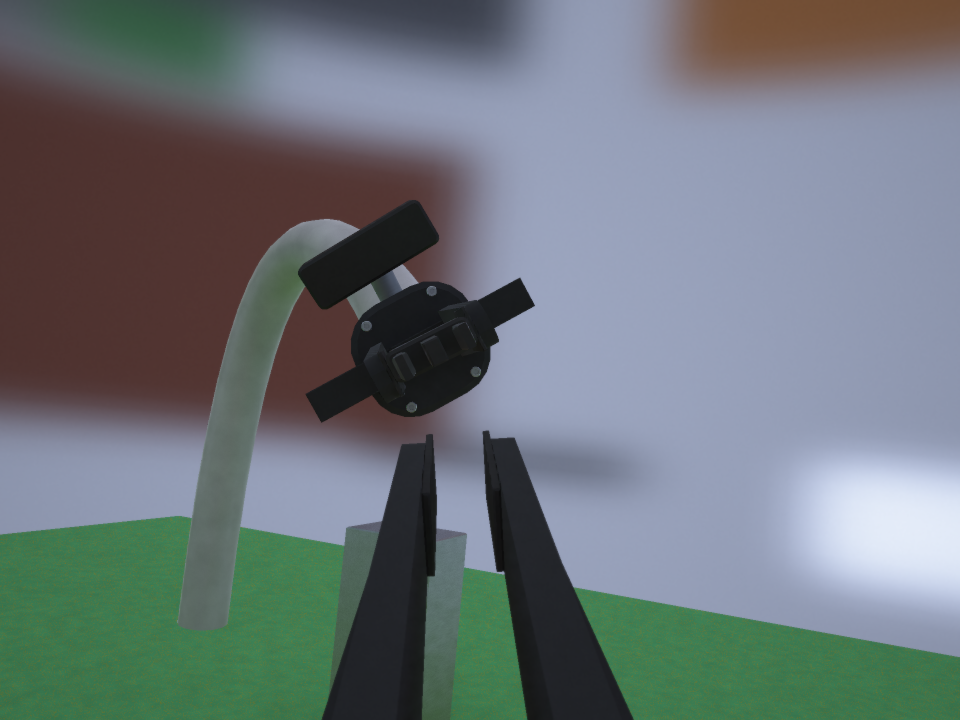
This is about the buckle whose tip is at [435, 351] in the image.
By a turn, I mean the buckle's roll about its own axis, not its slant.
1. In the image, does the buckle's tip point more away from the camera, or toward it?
Toward
